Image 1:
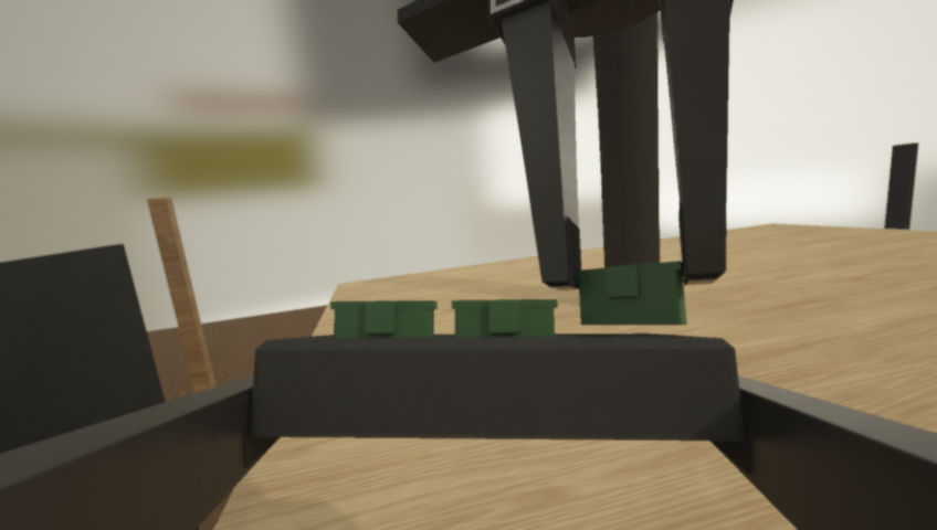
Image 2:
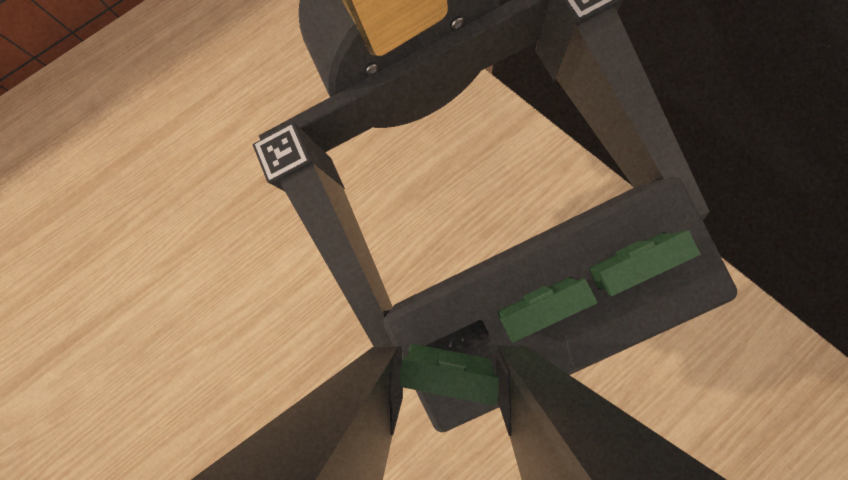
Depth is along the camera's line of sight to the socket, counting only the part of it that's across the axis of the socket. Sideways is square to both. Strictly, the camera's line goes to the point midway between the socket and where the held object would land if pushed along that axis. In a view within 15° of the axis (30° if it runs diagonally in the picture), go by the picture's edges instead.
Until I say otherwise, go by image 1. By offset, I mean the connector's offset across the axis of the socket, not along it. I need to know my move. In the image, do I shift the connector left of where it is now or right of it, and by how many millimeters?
Left of it, 1 mm

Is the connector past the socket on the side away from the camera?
Yes
